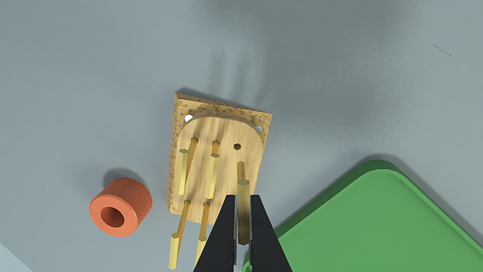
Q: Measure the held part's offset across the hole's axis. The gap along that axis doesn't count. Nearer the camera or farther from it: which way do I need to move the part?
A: Farther from it.
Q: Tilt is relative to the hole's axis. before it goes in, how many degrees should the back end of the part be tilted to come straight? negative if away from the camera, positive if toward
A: -6°
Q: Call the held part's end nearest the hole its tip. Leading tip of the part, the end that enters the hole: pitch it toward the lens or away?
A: Toward the lens
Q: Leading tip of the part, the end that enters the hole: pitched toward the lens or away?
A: Away
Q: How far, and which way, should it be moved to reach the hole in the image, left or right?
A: 2 mm left
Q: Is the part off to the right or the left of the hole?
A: It's off to the right.
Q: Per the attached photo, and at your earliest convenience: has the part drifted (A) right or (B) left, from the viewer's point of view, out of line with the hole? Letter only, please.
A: A
